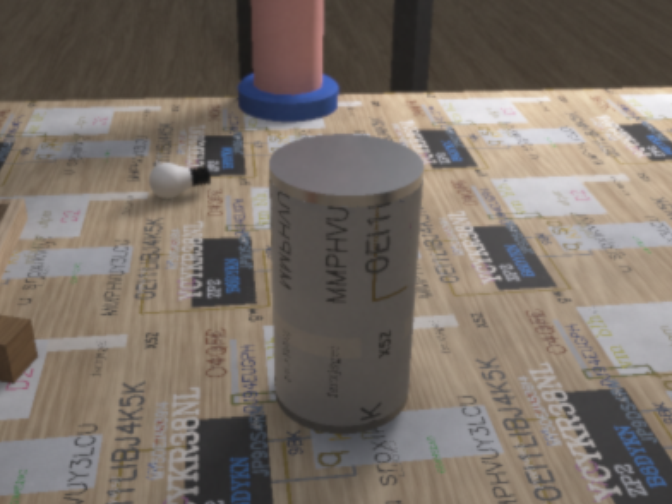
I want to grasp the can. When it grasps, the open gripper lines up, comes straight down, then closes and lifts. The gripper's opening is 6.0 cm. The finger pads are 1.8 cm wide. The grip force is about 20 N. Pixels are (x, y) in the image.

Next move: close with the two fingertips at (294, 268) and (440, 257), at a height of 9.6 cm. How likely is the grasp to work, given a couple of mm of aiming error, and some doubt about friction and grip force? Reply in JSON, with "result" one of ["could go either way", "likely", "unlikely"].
{"result": "unlikely"}
